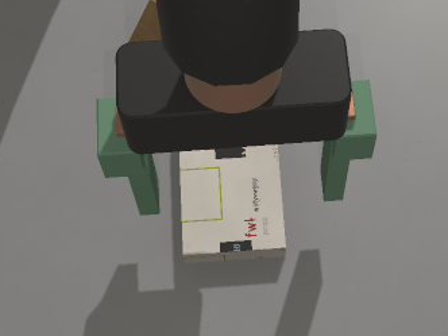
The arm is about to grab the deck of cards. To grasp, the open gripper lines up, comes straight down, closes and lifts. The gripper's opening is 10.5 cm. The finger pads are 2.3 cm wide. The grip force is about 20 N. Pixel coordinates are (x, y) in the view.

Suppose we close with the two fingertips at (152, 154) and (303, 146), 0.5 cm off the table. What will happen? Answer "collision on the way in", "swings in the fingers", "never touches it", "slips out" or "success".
success
